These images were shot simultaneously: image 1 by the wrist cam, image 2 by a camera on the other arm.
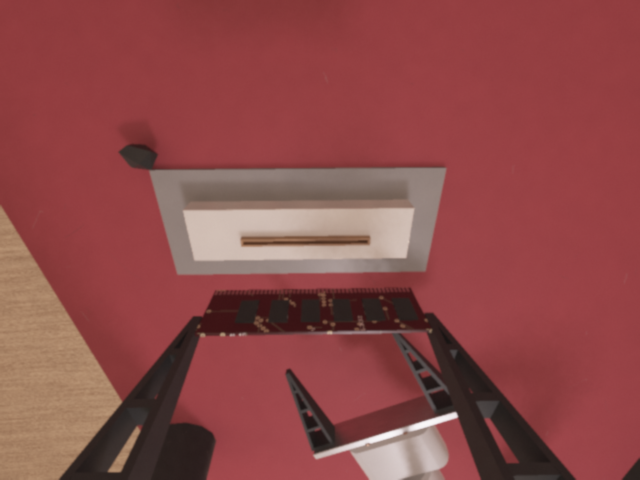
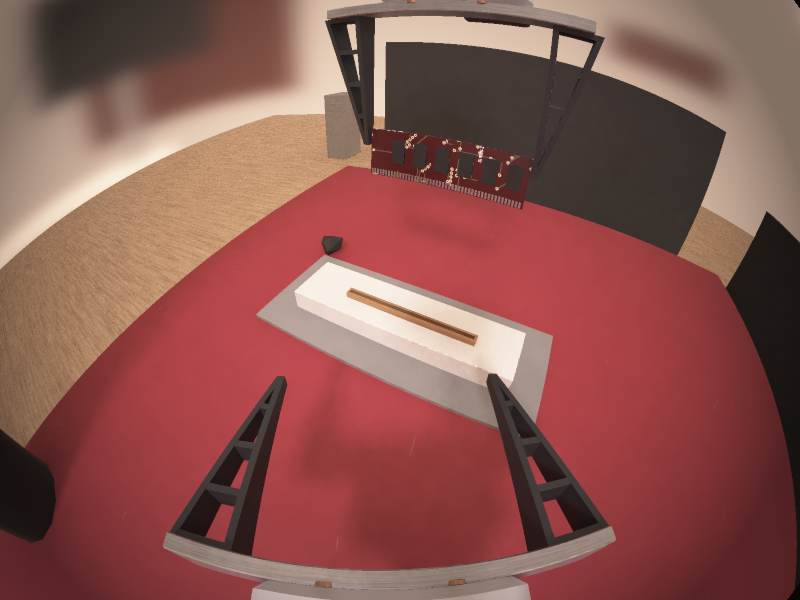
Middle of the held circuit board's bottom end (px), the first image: (313, 289)
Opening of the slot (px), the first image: (305, 242)
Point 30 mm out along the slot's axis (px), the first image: (305, 264)
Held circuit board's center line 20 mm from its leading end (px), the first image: (313, 316)
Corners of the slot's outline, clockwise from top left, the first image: (244, 241), (366, 240), (366, 243), (244, 245)
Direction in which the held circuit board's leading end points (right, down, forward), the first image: [-0.02, -0.42, 0.91]
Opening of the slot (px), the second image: (408, 313)
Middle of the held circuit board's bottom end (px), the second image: (442, 187)
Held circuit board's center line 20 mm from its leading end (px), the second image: (445, 155)
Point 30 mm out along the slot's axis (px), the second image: (411, 280)
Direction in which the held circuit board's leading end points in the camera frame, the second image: [-0.05, 0.78, 0.63]
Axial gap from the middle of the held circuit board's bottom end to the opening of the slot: 86.9 mm
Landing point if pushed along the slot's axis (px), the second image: (428, 296)
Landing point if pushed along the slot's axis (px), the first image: (312, 215)

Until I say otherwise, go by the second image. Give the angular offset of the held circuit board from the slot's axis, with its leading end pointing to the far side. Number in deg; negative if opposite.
-3

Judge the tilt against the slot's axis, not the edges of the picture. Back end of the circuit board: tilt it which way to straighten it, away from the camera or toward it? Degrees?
Toward the camera, 3°

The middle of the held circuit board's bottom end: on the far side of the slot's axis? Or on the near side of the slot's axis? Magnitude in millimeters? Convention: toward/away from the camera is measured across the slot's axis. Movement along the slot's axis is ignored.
Far side, 19.9 mm

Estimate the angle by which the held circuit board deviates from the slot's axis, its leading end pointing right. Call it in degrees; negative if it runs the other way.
-1

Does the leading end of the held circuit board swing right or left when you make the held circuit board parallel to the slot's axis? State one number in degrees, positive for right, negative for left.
1
